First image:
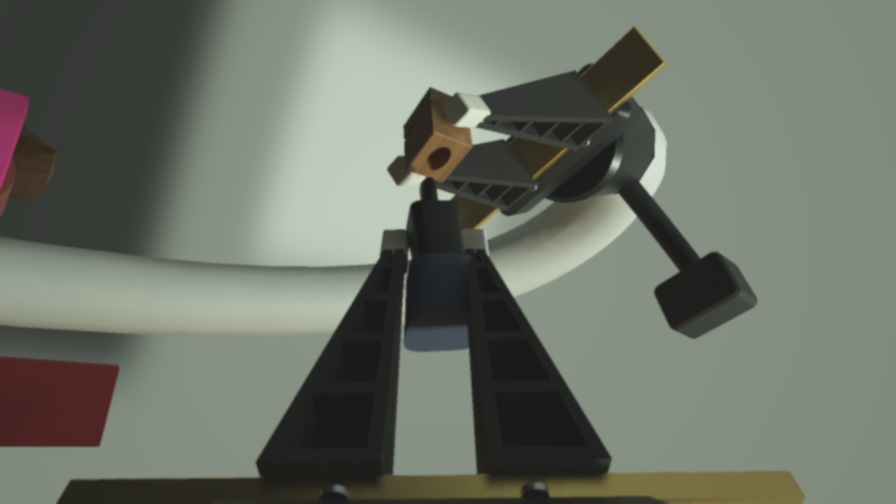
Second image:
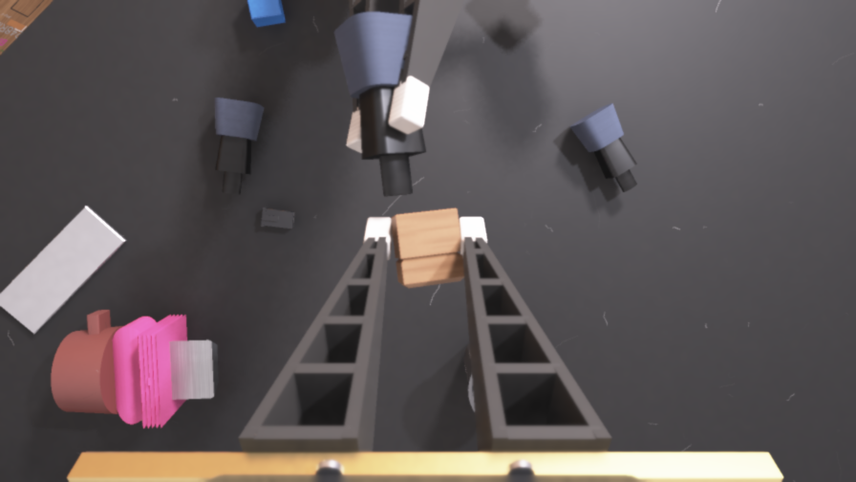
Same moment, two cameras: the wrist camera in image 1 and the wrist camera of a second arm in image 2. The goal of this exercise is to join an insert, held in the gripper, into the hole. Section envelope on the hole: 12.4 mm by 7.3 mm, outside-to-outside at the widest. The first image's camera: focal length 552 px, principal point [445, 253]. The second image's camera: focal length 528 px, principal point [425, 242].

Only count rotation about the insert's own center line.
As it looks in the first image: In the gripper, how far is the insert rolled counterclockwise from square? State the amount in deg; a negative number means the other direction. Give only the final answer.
-9
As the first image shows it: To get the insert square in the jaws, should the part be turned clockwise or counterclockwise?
Counterclockwise
